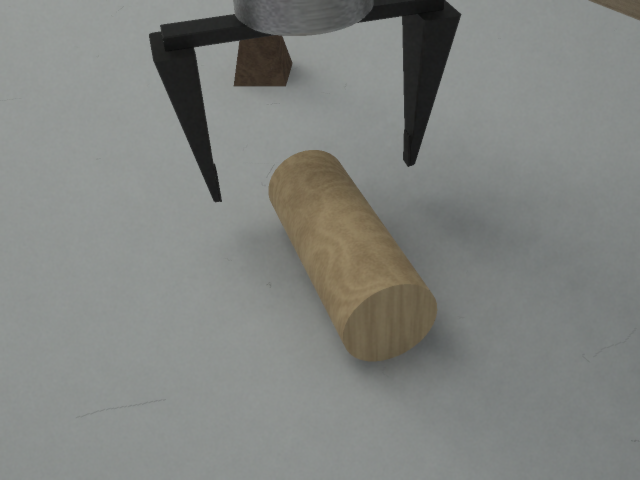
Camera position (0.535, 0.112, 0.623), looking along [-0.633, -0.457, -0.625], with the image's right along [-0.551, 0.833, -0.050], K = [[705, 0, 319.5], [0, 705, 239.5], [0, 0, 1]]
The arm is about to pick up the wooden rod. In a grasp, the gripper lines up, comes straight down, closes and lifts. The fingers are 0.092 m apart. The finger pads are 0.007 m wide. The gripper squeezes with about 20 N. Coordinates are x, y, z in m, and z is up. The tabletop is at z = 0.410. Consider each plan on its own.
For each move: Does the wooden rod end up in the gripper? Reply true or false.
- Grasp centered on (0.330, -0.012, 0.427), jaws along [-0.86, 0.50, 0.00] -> true
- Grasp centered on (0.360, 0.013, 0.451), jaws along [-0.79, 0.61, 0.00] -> false
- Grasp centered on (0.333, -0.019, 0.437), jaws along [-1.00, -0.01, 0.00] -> false
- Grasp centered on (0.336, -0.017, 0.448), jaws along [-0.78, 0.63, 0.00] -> false
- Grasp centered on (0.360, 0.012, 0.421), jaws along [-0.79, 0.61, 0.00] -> true
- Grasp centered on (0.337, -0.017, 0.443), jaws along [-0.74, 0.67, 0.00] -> false
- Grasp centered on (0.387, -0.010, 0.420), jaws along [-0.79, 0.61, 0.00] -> false
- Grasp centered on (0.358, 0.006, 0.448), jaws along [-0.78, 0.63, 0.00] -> false
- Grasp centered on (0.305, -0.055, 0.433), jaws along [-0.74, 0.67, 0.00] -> true
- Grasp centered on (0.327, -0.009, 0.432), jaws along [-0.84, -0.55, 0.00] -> false
